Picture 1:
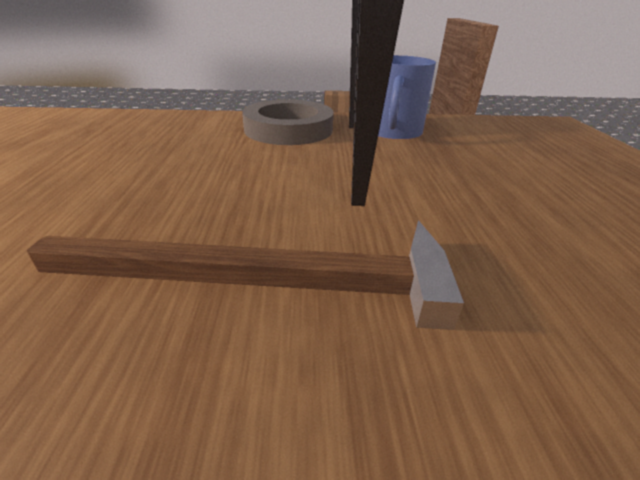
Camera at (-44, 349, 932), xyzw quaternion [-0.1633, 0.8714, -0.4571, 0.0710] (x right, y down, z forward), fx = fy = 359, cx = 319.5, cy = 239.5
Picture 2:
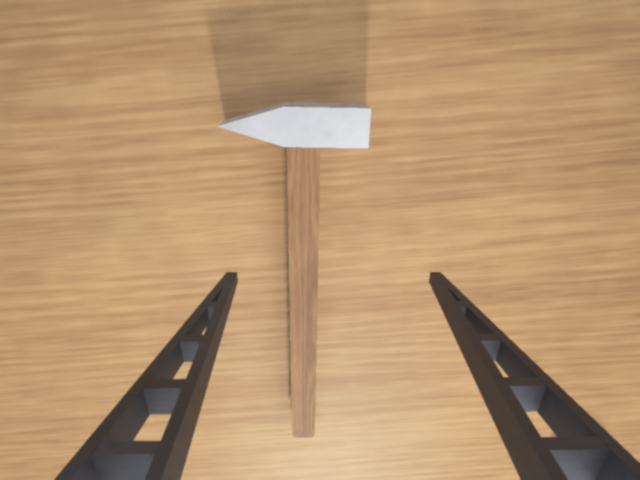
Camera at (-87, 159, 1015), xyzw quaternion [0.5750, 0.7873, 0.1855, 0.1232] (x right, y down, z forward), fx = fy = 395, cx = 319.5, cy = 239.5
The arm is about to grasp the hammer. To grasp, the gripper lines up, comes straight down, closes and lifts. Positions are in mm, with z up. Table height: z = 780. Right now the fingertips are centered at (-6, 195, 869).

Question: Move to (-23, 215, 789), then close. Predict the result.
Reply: A finger hits the hammer on the way in.

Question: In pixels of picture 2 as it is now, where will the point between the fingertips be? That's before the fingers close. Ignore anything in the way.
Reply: (369, 194)

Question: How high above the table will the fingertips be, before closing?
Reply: 9 mm

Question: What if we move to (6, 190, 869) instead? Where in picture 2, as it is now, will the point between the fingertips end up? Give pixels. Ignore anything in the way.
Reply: (316, 295)

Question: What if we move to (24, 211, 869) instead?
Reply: (346, 337)

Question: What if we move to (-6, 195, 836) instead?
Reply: (330, 243)

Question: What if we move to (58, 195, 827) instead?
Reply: (295, 328)

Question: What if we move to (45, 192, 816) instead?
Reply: (299, 300)

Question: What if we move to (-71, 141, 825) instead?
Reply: (261, 73)

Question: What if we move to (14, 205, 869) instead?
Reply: (342, 318)

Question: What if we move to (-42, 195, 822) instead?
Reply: (353, 168)
